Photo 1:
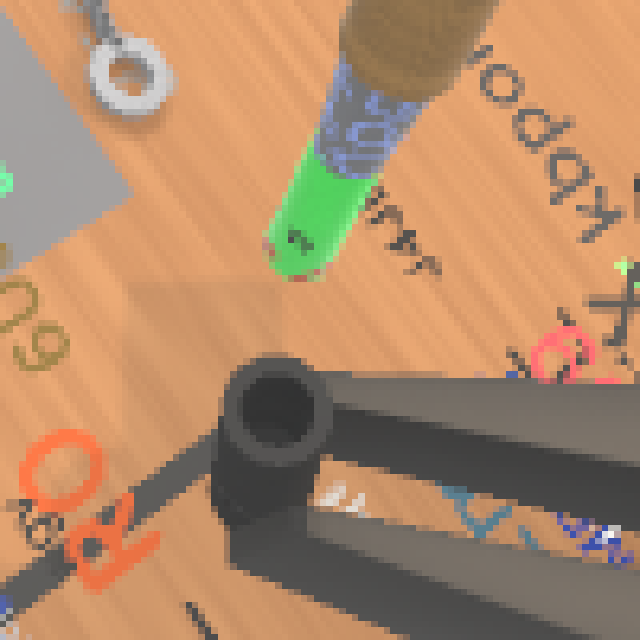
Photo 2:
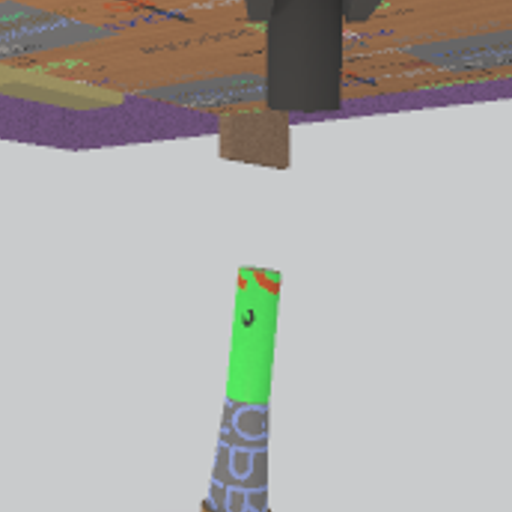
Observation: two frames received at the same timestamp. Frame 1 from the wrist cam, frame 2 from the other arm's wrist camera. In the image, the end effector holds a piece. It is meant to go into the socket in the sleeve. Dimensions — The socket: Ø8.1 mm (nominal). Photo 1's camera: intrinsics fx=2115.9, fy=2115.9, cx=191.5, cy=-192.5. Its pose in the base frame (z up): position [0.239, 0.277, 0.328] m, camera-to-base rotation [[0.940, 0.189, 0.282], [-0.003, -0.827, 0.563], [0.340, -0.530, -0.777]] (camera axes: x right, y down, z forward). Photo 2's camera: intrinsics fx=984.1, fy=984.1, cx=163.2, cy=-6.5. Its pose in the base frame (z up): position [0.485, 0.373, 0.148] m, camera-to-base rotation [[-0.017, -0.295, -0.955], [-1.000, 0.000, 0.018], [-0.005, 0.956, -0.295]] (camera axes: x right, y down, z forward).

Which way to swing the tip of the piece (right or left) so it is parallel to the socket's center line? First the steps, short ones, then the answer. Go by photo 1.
Tip at (297, 251)
30 mm back along its center line: (379, 89)
If it were straight, that would be at (323, 119)
The difference has a component of 48.4 px right
At about 11.28 px/mm, that's 48.4 / 11.28 = 4.3 mm
Its back end leans asin(4.3 / 30) = 8° that way, so its tip points left
Final answer: right

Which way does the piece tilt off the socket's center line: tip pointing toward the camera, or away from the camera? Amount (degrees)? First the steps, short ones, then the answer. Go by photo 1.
Tip at (297, 251)
30 mm back along its center line: (379, 89)
If it were straight, that would be at (323, 119)
The difference has a component of 44.9 px away from the camera
At about 10.07 px/mm, that's 44.9 / 10.07 = 4.5 mm
Its back end leans asin(4.5 / 30) = 9° that way, so its tip points toward the camera
Final answer: toward, 9°

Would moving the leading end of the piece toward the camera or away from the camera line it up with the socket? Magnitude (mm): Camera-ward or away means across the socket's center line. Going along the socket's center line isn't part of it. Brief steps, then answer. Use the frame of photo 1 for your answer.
Photo 1: tip at (297, 251), socket at (277, 409)
Photo 2: tip at (260, 269), socket at (303, 107)
Let g be the gap along the axis, d the offset away from photo 1's camera, and s the offset to the right in photo 1
s ≈ -1.3 mm
In photo 1 it looks 15.3 mm out along the axis: 0.32 g + 0.95 d + 0.01 s = 15.3
In photo 2 it looks 26.7 mm out along the axis: 0.99 g + 0.04 d + 0.12 s = 26.7
Solving: g = 26.8 mm, d = 7.1 mm
Final answer: toward, 7.1 mm
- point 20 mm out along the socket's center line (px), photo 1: (291, 344)
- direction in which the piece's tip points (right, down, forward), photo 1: [-0.21, 0.64, 0.74]
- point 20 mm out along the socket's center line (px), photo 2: (303, 228)
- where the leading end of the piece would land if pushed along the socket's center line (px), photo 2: (260, 107)
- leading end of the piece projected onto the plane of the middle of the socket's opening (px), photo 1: (278, 345)

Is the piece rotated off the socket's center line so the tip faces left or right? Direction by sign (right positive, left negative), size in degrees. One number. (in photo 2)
5

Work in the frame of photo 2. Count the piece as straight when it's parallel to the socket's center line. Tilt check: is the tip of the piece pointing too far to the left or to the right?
right
